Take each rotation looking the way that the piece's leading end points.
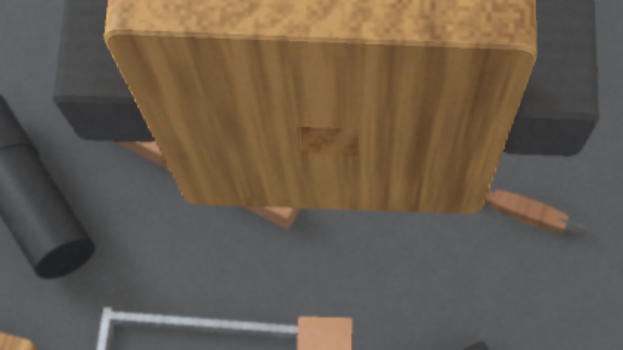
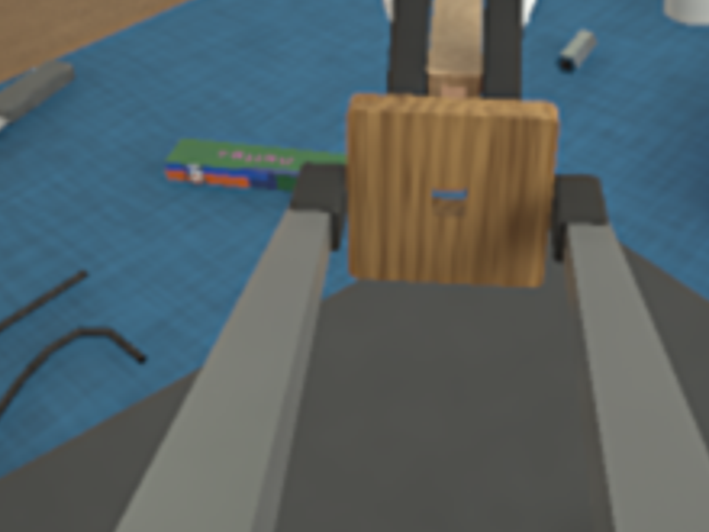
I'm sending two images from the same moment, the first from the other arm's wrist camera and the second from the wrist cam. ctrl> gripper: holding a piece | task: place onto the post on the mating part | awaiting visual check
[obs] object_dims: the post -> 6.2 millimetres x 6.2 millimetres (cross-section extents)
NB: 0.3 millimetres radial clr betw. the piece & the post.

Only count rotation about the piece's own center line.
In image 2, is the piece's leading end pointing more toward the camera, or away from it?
away
